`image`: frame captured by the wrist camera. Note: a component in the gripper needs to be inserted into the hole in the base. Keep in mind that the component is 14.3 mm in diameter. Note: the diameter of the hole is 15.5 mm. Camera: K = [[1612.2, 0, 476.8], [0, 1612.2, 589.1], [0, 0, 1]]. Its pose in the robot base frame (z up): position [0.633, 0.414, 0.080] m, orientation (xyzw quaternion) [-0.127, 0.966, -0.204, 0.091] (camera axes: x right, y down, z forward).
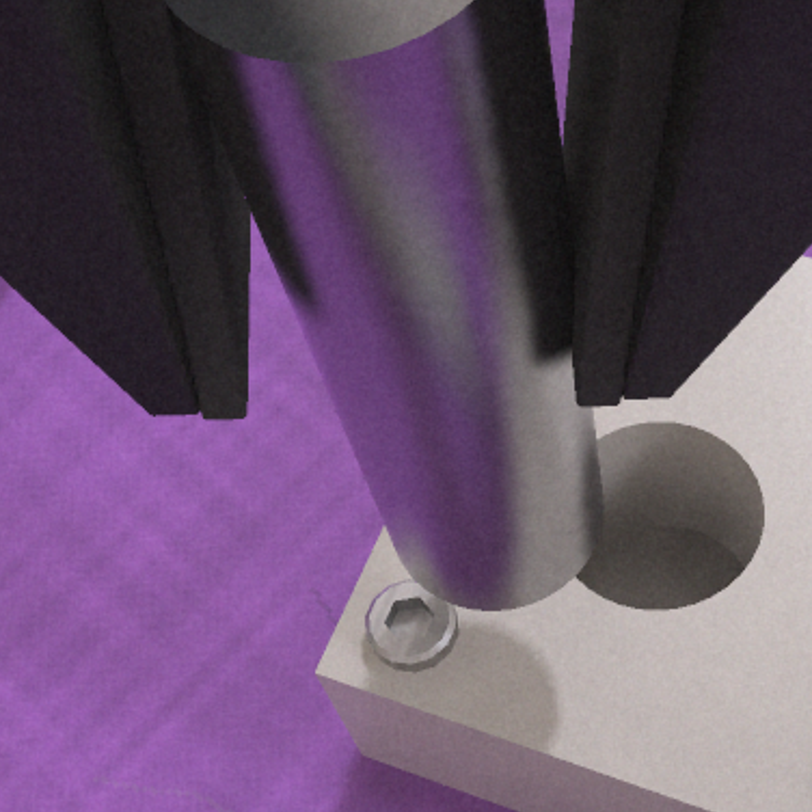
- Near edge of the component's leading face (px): (507, 609)
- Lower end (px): (495, 510)
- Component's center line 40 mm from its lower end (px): (392, 121)
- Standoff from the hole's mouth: 12.1 mm

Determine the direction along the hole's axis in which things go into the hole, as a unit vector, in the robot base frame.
[0.00, 0.00, -1.00]

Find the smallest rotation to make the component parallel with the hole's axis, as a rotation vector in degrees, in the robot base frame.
[3, 1, 0]

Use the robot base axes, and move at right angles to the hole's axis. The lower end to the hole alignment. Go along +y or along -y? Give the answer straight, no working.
-y

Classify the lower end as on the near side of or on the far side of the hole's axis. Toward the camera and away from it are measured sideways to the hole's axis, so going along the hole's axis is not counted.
Near side

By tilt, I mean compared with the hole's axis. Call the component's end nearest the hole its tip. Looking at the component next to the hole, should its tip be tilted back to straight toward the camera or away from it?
Its tip should be tilted back toward the camera.

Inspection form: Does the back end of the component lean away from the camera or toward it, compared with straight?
The back end leans 3° toward the camera.
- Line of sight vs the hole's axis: 27°

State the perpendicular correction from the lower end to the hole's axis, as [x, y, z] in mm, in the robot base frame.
[-8.6, -8.1, 0.0]
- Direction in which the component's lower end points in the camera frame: [0.12, 0.37, 0.92]
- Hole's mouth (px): (657, 513)
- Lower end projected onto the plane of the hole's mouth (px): (514, 587)
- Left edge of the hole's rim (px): (552, 528)
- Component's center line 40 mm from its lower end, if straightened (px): (391, 85)
